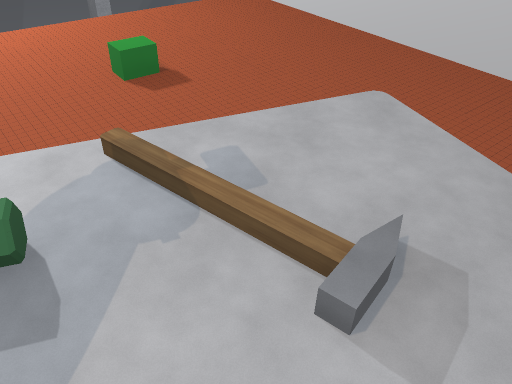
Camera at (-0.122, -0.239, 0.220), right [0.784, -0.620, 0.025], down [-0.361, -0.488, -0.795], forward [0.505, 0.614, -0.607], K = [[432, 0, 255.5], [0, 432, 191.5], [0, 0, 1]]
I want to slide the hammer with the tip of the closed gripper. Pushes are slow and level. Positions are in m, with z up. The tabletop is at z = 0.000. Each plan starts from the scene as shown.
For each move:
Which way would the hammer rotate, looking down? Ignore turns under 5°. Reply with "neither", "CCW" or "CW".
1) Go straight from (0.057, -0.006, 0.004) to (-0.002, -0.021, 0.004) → CCW
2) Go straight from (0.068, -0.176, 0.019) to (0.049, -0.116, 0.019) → neither
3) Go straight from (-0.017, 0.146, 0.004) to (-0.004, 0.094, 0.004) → neither
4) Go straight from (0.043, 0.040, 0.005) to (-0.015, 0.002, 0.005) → CCW
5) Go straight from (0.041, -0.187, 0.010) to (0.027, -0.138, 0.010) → CW
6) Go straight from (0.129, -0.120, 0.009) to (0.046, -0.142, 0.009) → CW
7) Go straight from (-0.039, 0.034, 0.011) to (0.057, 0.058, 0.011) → CW
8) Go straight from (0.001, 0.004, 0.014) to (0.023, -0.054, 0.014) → neither
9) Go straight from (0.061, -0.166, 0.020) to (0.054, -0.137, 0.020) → neither
